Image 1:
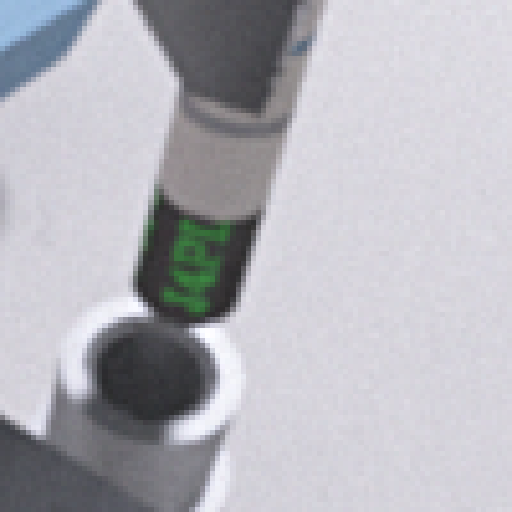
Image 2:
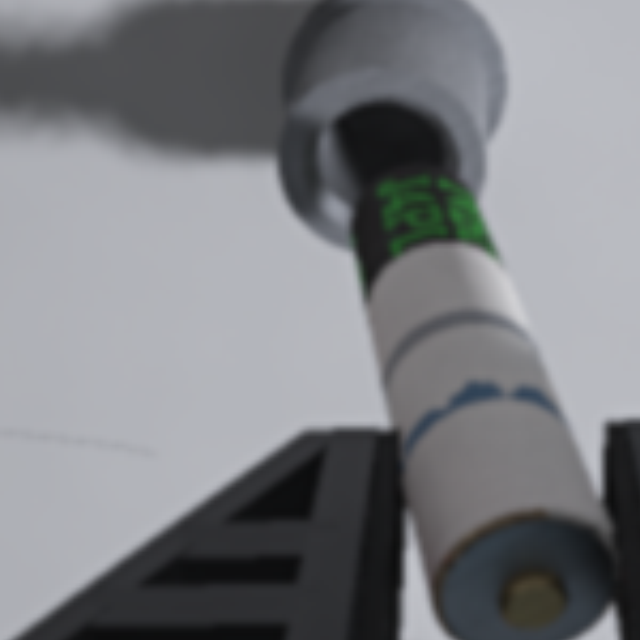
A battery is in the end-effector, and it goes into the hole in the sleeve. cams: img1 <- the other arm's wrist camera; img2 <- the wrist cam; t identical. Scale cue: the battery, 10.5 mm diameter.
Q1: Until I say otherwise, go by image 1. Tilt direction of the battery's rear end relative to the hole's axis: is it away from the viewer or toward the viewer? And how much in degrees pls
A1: Away, 11°

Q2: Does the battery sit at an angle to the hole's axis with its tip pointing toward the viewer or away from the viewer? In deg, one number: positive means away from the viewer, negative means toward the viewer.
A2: -11

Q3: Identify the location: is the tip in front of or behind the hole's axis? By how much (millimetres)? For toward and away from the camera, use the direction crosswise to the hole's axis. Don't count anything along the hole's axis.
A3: Behind, 3 mm

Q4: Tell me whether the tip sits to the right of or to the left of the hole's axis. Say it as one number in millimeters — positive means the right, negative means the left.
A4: 1

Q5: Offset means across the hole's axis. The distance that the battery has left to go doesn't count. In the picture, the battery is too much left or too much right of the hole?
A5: Too much right
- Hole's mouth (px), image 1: (151, 369)
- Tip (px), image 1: (184, 293)
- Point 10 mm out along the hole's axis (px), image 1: (167, 309)
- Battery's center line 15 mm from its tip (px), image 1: (216, 175)
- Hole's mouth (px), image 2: (381, 165)
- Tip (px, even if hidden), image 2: (414, 222)
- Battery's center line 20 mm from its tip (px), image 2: (454, 352)
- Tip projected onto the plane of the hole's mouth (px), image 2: (419, 171)
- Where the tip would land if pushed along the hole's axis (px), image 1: (168, 348)

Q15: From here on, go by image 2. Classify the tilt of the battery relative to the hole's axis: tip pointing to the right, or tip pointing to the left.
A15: Left

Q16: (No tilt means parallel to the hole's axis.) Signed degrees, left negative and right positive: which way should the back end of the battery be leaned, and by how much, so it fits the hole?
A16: -10°
